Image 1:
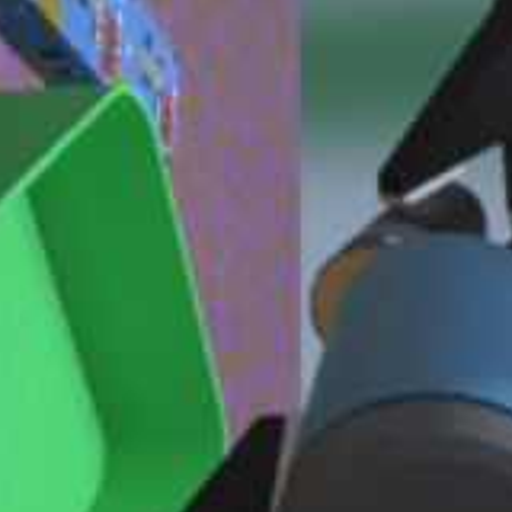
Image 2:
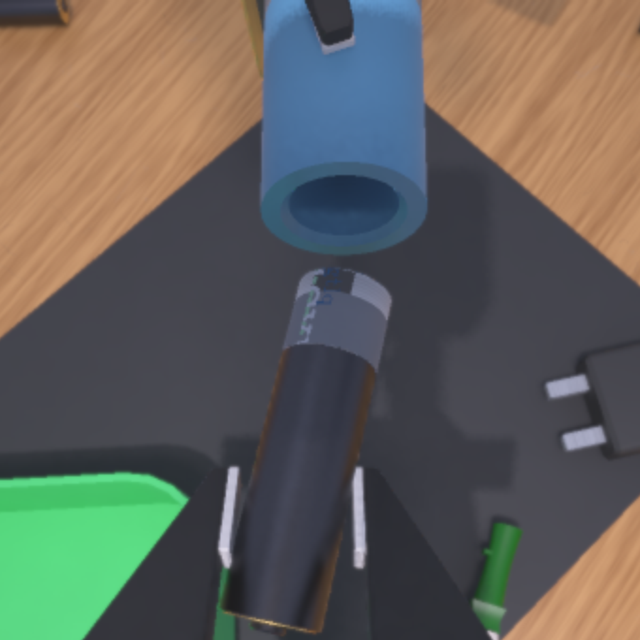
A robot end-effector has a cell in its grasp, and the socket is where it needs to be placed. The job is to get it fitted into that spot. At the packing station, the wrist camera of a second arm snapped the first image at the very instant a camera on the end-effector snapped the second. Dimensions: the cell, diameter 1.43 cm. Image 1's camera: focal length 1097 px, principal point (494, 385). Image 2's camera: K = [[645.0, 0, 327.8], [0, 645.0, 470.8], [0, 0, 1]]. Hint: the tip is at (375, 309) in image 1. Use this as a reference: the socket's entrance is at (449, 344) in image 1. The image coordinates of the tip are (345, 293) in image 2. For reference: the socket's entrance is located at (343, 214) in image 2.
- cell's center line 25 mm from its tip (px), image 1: (413, 260)
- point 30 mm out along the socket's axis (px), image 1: (458, 228)
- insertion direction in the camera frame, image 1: [0.00, 0.50, -0.87]
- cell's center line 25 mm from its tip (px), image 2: (309, 447)
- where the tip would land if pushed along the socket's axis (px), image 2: (345, 243)
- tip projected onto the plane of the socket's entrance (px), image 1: (367, 346)
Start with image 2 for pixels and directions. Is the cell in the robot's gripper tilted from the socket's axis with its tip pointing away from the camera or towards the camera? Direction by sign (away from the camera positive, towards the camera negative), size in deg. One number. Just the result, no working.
5
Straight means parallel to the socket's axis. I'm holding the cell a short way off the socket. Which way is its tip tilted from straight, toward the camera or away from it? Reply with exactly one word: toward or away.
away
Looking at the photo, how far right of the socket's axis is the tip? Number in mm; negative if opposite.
0.2
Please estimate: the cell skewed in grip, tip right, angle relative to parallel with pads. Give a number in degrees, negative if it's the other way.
12
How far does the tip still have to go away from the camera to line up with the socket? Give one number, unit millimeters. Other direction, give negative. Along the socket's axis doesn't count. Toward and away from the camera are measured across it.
-8.1
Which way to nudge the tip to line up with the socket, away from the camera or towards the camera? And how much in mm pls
8.1 mm towards
